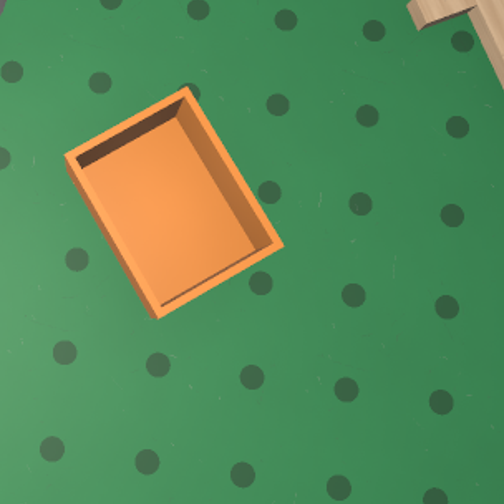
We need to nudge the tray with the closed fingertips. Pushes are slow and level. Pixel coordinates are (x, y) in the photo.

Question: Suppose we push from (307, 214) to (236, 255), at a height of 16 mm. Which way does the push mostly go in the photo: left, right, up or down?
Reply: left

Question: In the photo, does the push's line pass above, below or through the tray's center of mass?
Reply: Below it

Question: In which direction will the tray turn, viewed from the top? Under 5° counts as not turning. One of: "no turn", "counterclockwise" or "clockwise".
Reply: clockwise
